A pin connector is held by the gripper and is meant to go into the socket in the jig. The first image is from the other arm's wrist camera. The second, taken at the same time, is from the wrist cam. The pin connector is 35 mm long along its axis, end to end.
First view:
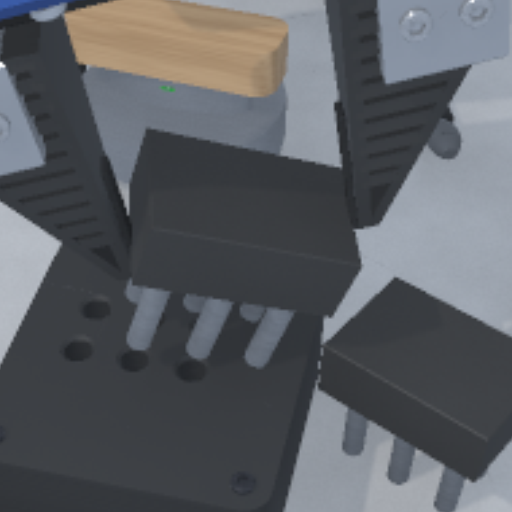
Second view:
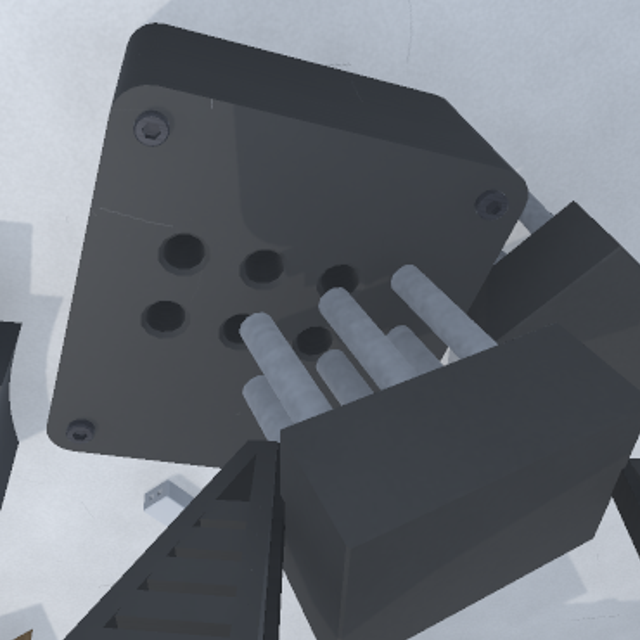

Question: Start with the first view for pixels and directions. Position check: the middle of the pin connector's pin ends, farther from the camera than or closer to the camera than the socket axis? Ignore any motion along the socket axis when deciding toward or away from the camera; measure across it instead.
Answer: Closer

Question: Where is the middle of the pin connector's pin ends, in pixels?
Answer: [196, 326]

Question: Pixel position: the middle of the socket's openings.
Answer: [142, 337]

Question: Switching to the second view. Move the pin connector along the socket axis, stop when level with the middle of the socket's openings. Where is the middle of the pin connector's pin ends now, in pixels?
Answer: [324, 310]

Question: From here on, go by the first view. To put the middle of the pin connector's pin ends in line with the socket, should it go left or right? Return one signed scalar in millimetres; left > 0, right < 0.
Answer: 10.9

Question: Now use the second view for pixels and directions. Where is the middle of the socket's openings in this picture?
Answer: [253, 301]

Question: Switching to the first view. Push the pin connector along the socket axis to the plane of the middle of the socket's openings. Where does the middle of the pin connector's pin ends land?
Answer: [197, 343]

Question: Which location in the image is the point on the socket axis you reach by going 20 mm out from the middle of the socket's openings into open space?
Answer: [134, 263]

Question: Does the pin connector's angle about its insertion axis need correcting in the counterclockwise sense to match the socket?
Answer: No.

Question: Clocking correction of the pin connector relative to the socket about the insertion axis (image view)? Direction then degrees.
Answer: CW 18 deg

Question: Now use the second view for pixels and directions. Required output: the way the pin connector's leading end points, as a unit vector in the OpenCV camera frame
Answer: [-0.40, -0.48, 0.78]

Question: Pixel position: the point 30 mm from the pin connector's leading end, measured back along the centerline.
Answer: [465, 506]

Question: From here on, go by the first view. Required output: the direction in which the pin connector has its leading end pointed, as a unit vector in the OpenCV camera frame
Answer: [-0.28, 0.55, 0.79]

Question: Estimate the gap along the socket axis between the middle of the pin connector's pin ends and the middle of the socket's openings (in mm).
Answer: 5.0 mm

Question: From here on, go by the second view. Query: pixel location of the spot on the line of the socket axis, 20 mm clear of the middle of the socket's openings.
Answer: [268, 403]

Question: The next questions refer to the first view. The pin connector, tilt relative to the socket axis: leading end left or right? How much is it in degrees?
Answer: Left, 18 degrees

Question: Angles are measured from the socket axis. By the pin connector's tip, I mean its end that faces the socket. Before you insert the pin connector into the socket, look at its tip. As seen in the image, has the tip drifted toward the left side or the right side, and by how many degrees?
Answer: The left side, 18 degrees

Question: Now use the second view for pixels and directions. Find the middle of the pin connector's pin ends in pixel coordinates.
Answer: [331, 332]

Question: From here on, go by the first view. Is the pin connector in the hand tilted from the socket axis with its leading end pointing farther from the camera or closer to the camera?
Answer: Farther

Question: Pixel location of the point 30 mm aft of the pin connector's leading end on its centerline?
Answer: [245, 214]
